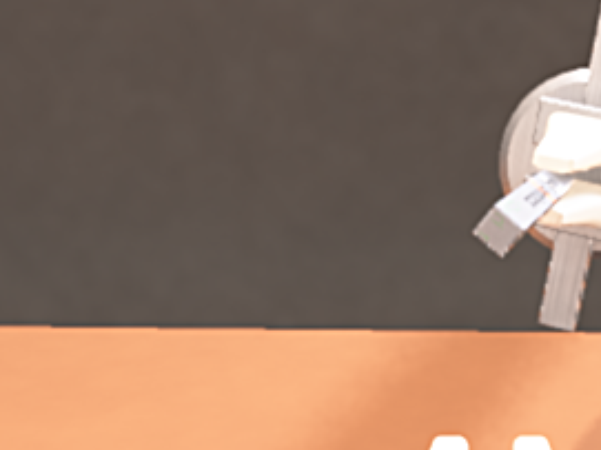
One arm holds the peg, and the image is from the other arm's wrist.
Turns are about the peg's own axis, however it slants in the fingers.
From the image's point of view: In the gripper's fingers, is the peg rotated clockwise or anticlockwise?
clockwise
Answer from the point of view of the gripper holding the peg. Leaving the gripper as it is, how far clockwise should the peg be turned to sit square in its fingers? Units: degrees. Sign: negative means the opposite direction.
29
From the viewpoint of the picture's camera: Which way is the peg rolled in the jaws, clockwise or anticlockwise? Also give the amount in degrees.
clockwise, 29°
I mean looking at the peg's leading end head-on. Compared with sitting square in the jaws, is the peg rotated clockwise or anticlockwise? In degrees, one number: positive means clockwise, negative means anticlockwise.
29
